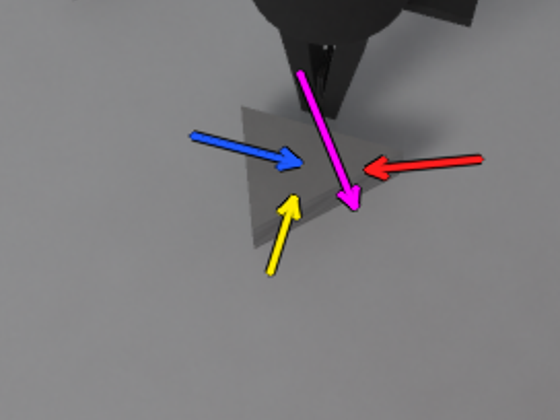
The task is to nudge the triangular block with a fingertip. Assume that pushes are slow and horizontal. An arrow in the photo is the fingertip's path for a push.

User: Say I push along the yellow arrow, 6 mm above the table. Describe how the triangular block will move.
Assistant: It slides, and turns clockwise by about 35° (seen from above).
